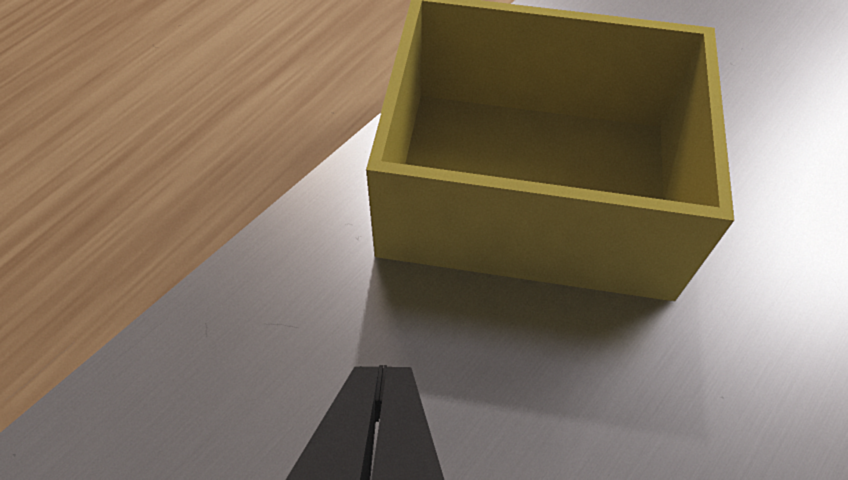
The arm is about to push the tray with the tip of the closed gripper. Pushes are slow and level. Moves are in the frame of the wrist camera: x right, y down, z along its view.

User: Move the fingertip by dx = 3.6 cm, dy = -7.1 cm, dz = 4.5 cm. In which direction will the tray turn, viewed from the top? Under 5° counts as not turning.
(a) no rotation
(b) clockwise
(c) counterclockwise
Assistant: b

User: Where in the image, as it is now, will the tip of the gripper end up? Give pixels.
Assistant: (493, 145)

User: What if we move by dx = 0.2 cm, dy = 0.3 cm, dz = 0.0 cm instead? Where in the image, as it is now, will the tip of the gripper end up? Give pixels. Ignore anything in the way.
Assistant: (391, 386)
